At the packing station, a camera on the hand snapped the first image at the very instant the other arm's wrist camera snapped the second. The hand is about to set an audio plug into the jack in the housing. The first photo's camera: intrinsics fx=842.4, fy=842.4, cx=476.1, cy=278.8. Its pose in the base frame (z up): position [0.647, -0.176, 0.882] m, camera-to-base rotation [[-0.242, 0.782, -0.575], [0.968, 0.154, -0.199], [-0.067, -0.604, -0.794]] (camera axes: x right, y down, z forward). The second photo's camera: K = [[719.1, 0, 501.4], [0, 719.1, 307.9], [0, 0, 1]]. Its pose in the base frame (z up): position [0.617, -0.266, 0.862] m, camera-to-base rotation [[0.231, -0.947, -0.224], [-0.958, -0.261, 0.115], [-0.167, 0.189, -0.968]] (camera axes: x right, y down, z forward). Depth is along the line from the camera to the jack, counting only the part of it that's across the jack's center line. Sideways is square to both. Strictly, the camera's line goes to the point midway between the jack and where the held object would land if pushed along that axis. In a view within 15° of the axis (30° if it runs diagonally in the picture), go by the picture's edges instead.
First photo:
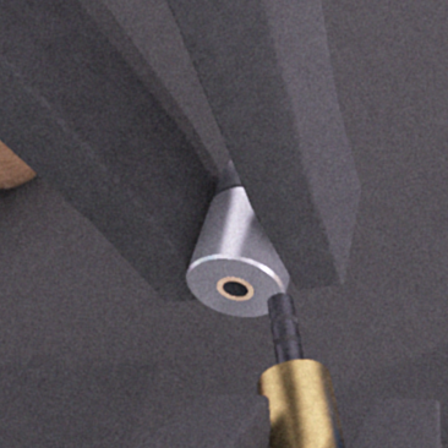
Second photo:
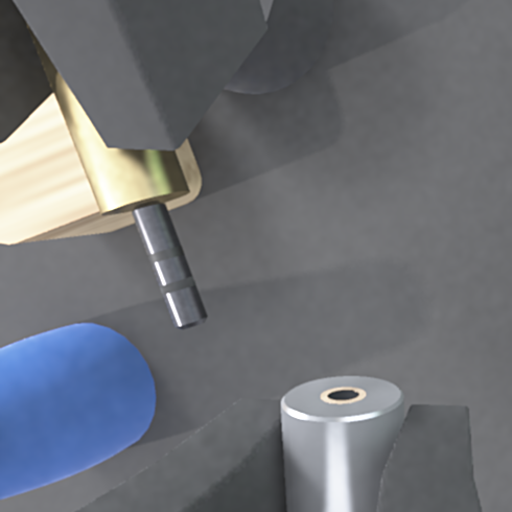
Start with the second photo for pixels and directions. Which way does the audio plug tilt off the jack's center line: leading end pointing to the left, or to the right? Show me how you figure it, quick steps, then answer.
Leading end at (193, 325)
10 mm back along its center line: (160, 239)
If it were straight, that would be at (185, 235)
The difference has a component of 27.3 px to the left
At about 10.13 px/mm, that's 27.3 / 10.13 = 2.7 mm
Its rear end leans asin(2.7 / 10) = 16° that way, so its leading end points to the right
Final answer: right

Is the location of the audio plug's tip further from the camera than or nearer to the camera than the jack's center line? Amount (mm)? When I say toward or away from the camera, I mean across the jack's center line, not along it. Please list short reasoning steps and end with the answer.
The second photo: leading end at (193, 325), jack at (343, 395)
The first photo: leading end at (279, 298), jack at (235, 288)
Let g be the gap along the axis, d the offset away from the second photo's camera, and s the offset to the right in the second photo
s ≈ -16.4 mm
In the second photo it looks 8.6 mm out along the axis: 0.93 g + 0.35 d + 0.03 s = 8.6
In the first photo it looks 5.9 mm across the axis (right is positive): 0.8 d - 0.59 s = 5.9
Solving: g = 11.6 mm, d = -4.7 mm
Final answer: nearer, 4.7 mm

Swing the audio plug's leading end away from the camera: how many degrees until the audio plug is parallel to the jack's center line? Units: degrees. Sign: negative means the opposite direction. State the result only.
10
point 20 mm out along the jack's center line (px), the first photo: (203, 398)
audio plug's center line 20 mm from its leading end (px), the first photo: (301, 421)
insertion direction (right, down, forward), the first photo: [0.04, -0.77, 0.64]
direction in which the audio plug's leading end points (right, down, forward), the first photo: [-0.27, -0.74, 0.62]
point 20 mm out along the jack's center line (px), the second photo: (338, 239)
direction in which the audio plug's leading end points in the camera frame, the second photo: [0.29, 0.94, 0.16]
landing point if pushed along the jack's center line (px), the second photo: (201, 423)
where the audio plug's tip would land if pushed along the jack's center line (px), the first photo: (295, 236)

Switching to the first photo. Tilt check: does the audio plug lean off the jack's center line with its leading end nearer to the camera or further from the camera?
further
